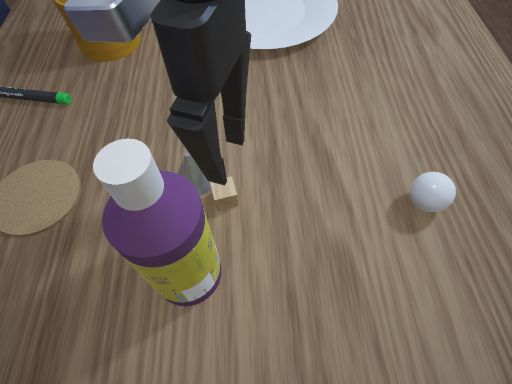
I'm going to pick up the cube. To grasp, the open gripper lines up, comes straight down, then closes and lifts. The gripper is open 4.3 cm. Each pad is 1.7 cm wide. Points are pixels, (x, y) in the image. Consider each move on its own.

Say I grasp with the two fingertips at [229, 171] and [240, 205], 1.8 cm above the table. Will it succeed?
Yes.

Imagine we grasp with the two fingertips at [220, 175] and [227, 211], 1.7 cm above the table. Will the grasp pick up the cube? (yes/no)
yes

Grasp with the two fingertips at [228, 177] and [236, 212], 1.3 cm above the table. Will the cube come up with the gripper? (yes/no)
yes
